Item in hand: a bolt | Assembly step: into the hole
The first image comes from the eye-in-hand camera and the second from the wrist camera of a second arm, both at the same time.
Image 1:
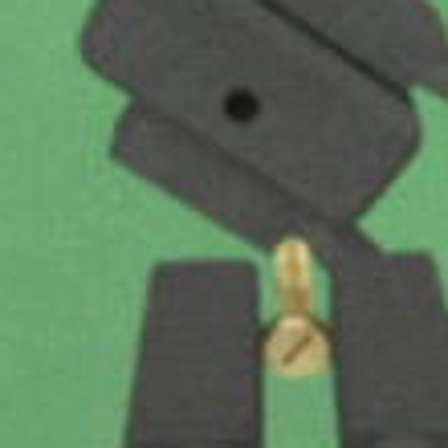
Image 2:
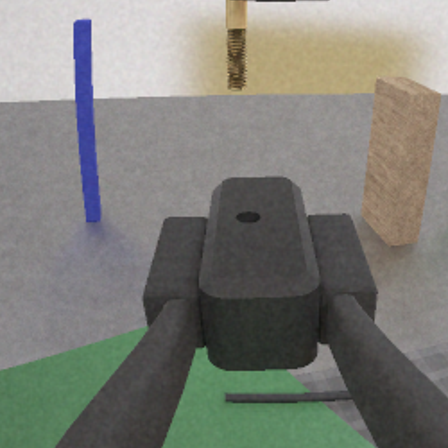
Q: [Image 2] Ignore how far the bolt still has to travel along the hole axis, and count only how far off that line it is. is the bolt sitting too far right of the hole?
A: no

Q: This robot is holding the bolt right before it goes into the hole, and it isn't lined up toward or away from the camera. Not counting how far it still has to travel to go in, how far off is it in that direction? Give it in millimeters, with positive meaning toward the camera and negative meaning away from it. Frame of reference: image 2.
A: +7.1 mm

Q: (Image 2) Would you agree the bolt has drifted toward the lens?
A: Yes
